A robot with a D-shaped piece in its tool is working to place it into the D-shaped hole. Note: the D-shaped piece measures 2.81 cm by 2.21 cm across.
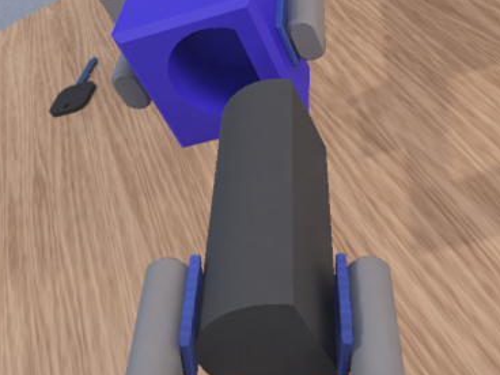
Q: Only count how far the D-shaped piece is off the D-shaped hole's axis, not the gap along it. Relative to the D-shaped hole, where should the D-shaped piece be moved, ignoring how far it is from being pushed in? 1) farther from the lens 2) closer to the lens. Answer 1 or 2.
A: 2
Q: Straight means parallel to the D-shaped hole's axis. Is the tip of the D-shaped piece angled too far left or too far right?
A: Too far left
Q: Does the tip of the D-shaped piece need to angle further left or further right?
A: Further right
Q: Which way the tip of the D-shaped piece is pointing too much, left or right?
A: It points too much to the left.
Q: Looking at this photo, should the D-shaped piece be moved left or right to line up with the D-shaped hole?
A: It should be moved left.
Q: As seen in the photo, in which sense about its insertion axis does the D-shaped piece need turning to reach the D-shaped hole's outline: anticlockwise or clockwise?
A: clockwise
